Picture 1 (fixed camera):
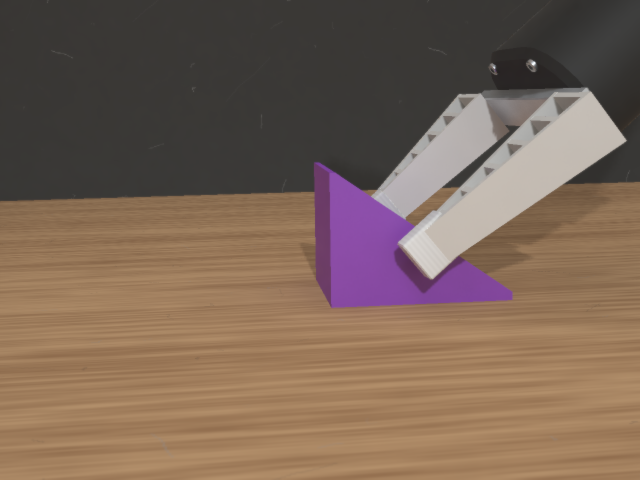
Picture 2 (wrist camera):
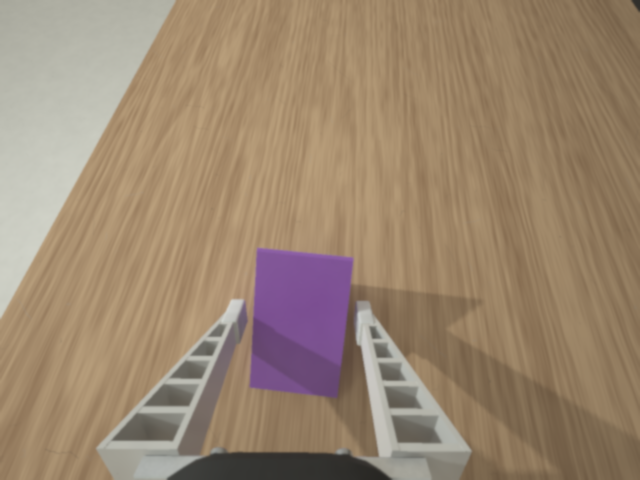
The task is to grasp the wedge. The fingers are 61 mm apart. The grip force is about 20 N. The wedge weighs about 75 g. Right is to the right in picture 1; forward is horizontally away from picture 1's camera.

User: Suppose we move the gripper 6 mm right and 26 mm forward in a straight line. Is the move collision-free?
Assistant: No.
